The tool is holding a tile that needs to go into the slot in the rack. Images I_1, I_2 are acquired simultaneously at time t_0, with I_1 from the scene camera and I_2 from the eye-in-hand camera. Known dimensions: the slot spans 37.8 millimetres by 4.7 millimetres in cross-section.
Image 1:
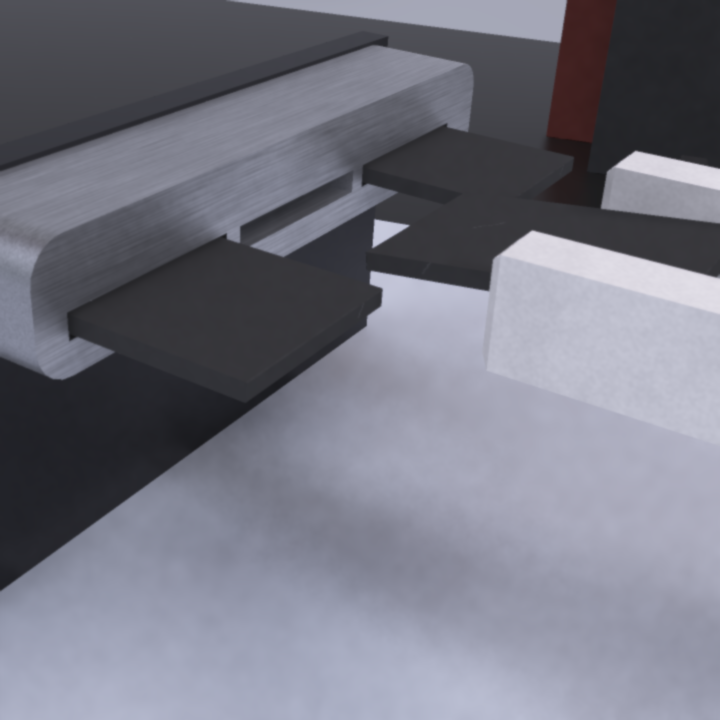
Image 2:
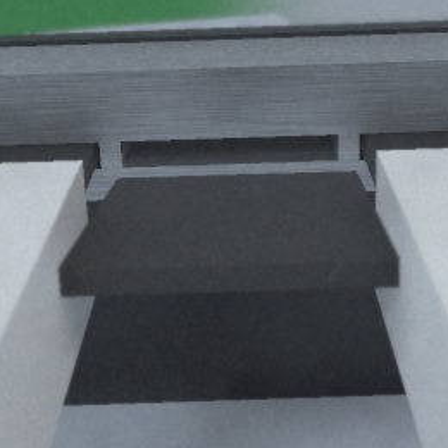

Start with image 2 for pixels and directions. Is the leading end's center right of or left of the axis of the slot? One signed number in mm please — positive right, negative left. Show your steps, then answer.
Leading end at (237, 184), slot at (229, 151)
Gap along the axis ≈ 24.3 mm
Pushed straight in, it lands at (236, 139)
Its miss has a component of 7.1 px right
Scale that way ≈ 5.77 px/mm
Offset = 7.1 / 5.77 = 1.2 mm
Final answer: +1.2
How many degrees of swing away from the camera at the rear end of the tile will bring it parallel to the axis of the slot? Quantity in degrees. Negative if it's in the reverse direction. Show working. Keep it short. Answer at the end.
If it were straight, the tile would be seen about 19° from end-on
It's seen about 11° from end-on
Its rear end leans 19 - 11 = 8° toward the camera, so its leading end points away from the camera
Final answer: +8
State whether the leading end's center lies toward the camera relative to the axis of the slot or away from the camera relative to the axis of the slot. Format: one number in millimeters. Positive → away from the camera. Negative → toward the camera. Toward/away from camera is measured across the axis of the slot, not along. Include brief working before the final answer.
Image 2: leading end at (237, 184), slot at (229, 151)
Image 1: leading end at (418, 228), slot at (300, 207)
Let g be the gap along the axis, d the offset away from image 2's camera, and s the offset to the right in image 2
s ≈ 1.2 mm
In image 2 it looks 5.1 mm out along the axis: 0.29 g + 0.96 d - 0.01 s = 5.1
In image 1 it looks 21.1 mm out along the axis: 0.86 g + 0.2 d + 0.47 s = 21.1
Solving: g = 24.4 mm, d = -2.0 mm
Final answer: -2.0
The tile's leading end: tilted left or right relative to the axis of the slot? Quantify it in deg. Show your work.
Leading end at (237, 184)
50 mm back along its center line: (229, 273)
If it were straight, that would be at (237, 330)
The difference has a component of 8.7 px left
At about 9.19 px/mm, that's 8.7 / 9.19 = 0.9 mm
Its rear end leans asin(0.9 / 50) = 1° that way, so its leading end points right
Final answer: Right, 1°
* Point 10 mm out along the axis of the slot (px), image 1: (345, 221)
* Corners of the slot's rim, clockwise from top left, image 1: (239, 226), (353, 169), (352, 192), (239, 251)
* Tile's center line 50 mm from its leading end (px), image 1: (702, 269)
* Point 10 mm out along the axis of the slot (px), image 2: (229, 168)
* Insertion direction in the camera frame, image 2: [-0.01, -0.38, 0.92]
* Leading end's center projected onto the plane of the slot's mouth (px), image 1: (304, 195)
